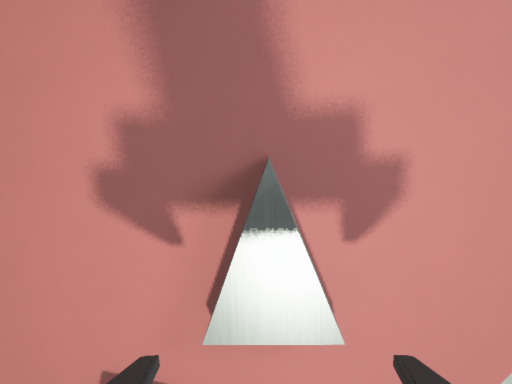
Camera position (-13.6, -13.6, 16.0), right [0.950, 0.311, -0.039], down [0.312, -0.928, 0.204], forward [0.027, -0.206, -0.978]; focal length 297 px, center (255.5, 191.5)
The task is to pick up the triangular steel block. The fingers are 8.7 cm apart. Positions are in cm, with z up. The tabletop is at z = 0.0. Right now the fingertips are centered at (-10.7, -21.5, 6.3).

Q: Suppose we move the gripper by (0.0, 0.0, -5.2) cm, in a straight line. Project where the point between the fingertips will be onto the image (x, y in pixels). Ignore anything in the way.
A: (272, 287)

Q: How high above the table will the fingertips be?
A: 1.1 cm

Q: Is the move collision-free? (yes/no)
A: yes

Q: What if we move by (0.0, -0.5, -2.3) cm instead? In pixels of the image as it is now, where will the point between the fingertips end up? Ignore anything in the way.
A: (269, 329)

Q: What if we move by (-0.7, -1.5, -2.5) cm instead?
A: (247, 340)
